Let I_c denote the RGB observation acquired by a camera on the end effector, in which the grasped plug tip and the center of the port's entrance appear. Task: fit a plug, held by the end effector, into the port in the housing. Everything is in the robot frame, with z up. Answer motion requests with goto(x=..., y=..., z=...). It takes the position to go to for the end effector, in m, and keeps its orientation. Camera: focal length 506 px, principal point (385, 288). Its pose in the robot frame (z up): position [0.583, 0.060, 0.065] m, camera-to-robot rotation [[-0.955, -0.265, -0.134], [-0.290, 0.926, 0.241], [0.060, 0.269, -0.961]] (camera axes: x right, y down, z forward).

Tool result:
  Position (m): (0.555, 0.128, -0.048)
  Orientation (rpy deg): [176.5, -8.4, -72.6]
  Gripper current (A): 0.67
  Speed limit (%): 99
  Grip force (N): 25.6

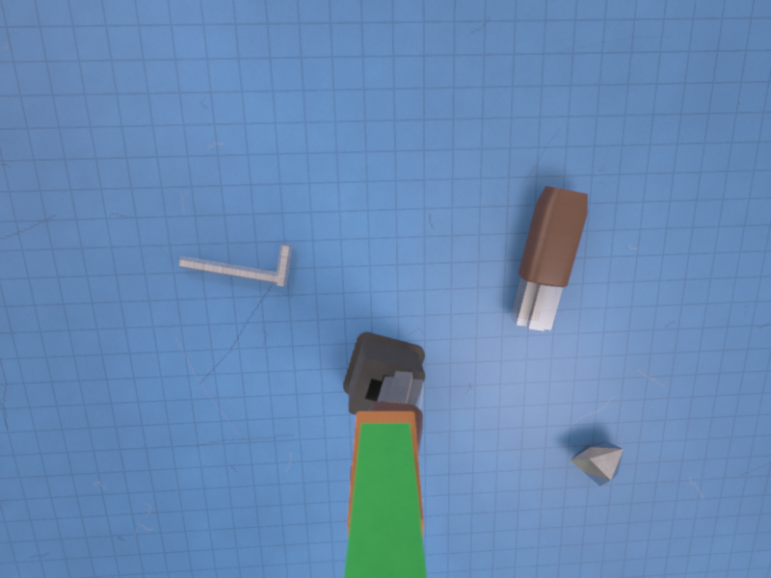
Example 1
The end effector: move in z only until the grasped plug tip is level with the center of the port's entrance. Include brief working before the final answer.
Now at (0.555, 0.128, -0.048)
Move by (0.000, 0.000, -0.003)
x: 0.555 + 0.000 = 0.555
y: 0.128 + 0.000 = 0.128
z: -0.048 - 0.003 = -0.051
Answer: goto(x=0.555, y=0.128, z=-0.051)

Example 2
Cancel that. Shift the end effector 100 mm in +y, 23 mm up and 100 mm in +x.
goto(x=0.655, y=0.228, z=-0.025)
